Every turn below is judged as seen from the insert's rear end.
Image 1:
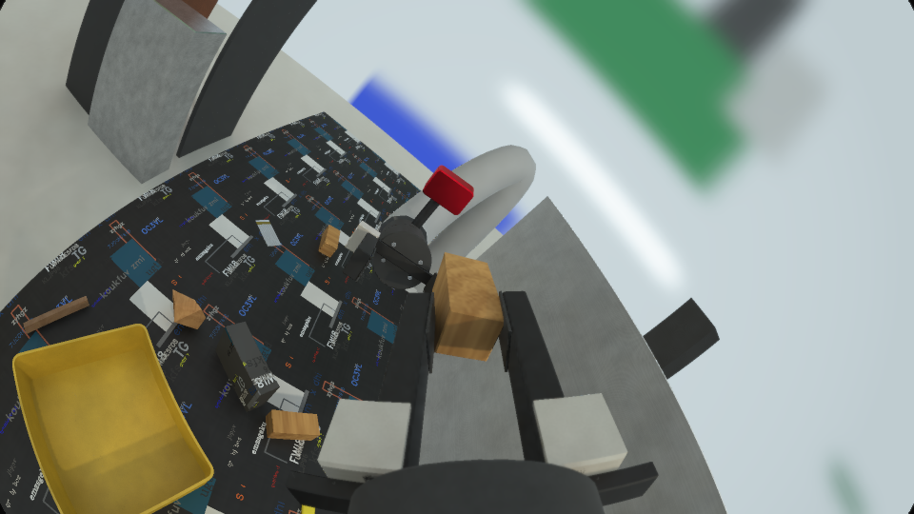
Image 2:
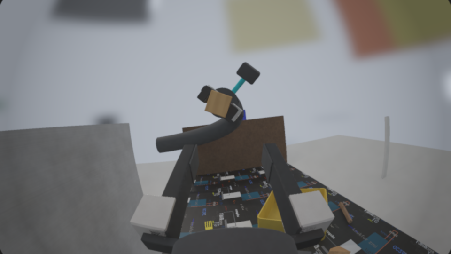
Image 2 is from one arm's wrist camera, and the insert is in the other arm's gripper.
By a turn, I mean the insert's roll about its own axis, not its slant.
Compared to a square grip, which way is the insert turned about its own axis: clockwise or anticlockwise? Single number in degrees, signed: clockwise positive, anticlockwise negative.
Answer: 18.5
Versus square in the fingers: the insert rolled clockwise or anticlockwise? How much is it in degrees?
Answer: 18.5 deg clockwise
